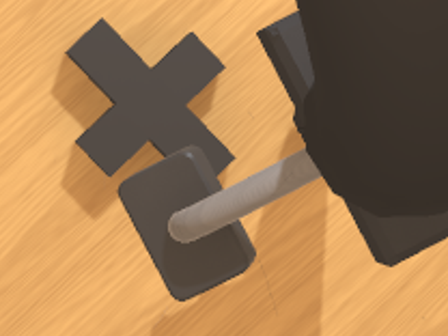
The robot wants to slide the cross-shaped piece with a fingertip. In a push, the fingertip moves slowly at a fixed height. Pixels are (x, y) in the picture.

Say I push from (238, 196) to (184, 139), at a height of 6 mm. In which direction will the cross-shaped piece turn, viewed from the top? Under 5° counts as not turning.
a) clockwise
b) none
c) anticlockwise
b
